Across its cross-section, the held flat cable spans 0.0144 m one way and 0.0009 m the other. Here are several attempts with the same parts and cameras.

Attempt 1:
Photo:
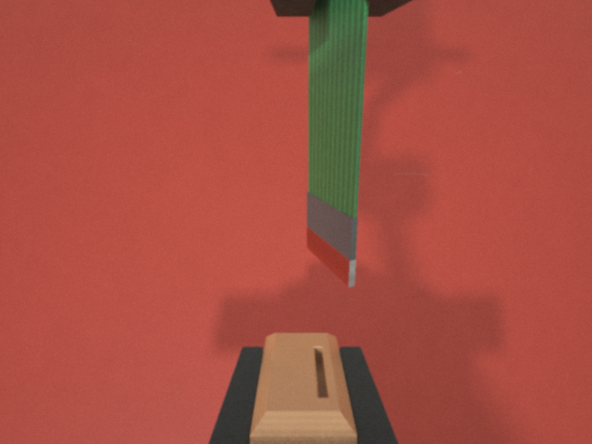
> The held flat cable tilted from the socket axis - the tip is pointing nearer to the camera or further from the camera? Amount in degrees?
further, 8 degrees
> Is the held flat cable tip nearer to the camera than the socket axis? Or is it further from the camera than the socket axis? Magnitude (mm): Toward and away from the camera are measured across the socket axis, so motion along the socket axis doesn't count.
nearer, 8.1 mm
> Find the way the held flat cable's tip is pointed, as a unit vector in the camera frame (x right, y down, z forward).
[0.01, 0.94, 0.33]

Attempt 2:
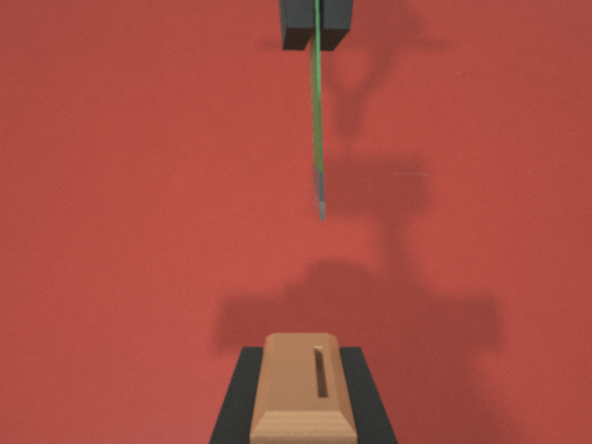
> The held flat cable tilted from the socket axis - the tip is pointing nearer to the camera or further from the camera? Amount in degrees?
further, 5 degrees
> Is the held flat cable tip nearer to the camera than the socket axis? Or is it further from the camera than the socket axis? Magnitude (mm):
further, 16.6 mm
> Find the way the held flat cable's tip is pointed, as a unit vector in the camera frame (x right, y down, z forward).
[0.05, 0.96, 0.28]
